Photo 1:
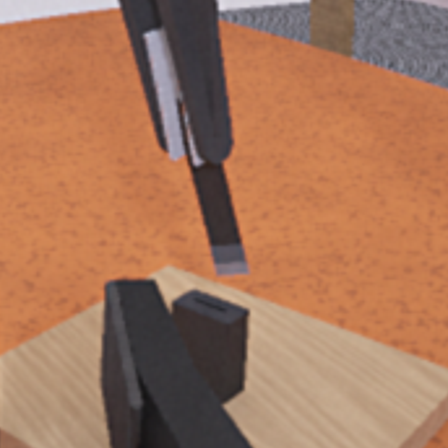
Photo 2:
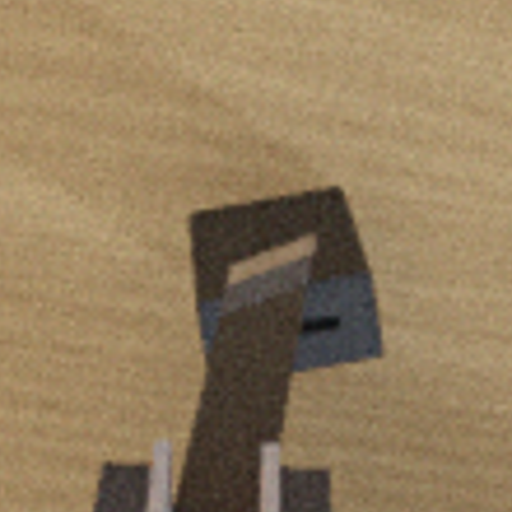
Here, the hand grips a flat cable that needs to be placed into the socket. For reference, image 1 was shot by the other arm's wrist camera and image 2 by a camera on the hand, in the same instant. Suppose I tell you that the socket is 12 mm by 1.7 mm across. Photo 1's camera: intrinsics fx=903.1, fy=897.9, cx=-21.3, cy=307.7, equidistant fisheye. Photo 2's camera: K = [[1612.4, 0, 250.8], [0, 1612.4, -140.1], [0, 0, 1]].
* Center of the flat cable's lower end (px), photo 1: (233, 274)
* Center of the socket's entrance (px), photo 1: (210, 304)
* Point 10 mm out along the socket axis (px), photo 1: (211, 274)
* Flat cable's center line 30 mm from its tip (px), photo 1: (210, 183)
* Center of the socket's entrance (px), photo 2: (291, 331)
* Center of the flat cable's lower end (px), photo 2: (272, 252)
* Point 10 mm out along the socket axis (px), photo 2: (299, 371)
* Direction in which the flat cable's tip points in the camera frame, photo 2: [0.12, -0.31, 0.94]
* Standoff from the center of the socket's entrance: 5 mm
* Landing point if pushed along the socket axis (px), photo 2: (269, 236)
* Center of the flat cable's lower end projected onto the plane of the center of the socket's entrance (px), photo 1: (232, 288)
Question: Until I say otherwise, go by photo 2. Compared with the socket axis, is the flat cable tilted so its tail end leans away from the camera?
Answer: Yes
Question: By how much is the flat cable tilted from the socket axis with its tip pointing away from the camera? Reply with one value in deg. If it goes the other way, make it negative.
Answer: -6.4
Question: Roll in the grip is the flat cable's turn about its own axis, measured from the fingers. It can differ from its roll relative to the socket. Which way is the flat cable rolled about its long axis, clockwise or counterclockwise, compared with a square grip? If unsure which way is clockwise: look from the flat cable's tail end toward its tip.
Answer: Counterclockwise
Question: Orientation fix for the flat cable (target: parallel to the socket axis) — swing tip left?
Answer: Yes
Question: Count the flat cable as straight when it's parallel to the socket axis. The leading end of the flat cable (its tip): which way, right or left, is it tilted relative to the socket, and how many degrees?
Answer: Right, 12.5°
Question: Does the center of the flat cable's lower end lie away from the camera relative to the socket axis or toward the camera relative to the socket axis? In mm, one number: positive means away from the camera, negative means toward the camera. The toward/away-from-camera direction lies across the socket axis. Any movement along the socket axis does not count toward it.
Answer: -13
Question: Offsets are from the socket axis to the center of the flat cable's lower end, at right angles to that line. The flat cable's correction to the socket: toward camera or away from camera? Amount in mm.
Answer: Away from camera, 13 mm.
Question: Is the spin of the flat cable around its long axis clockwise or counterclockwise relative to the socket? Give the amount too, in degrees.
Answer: Counterclockwise, 18.2°
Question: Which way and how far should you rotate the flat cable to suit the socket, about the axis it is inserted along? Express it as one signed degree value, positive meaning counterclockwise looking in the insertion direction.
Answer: -18.2°
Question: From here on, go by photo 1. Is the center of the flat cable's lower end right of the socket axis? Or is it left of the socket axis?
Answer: Right
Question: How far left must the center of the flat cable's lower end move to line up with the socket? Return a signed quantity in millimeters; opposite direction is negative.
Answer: 7
